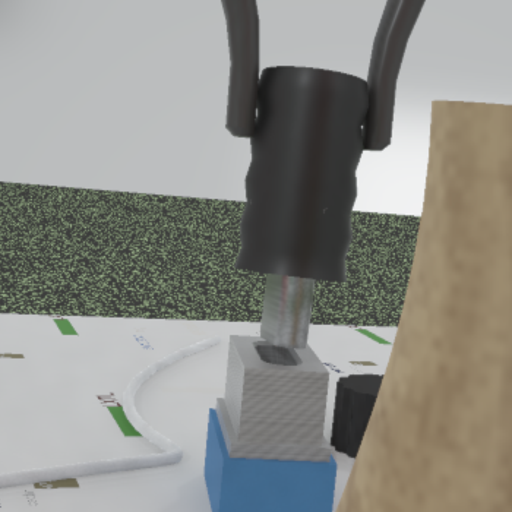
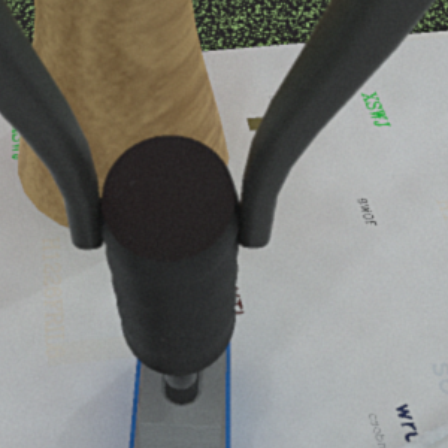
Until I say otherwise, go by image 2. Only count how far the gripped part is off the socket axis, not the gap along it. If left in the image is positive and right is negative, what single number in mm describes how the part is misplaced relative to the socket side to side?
+0.8 mm

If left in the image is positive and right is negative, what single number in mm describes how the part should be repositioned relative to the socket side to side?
-0.8 mm

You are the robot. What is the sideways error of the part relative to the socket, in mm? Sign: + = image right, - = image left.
-0.8 mm

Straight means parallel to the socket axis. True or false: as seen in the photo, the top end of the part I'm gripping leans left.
True

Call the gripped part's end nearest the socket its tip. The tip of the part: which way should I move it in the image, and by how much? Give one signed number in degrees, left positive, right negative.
3°

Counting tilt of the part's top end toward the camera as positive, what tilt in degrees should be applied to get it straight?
-6°

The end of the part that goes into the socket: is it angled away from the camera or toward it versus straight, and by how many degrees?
Away from the camera, 6°

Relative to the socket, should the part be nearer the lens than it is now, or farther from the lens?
Nearer

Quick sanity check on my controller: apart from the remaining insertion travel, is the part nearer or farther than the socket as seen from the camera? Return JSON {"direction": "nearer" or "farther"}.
{"direction": "farther"}

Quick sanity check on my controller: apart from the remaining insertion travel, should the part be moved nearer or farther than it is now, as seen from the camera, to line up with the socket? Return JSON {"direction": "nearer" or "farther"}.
{"direction": "nearer"}

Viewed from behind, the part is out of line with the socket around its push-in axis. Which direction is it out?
Counterclockwise

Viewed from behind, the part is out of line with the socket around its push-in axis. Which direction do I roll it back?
Clockwise
